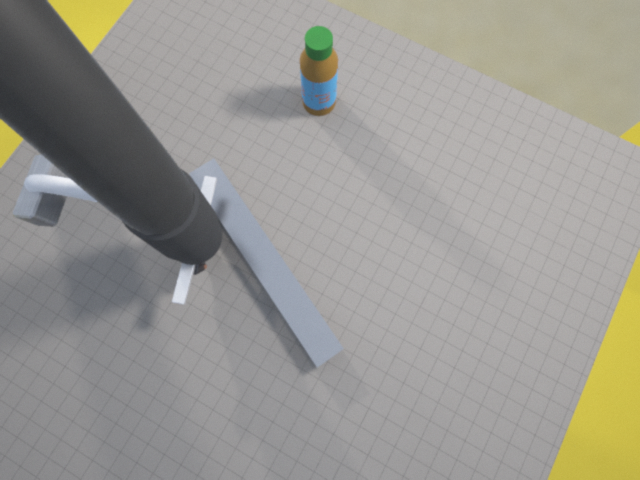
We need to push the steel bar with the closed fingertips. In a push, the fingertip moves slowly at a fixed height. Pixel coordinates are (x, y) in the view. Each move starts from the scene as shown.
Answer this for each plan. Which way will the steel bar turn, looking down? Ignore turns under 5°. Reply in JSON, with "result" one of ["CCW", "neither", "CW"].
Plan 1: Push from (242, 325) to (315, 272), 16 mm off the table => {"result": "CCW"}
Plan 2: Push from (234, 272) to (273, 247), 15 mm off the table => {"result": "CW"}
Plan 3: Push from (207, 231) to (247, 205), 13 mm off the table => {"result": "CW"}
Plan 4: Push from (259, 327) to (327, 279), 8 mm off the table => {"result": "CCW"}
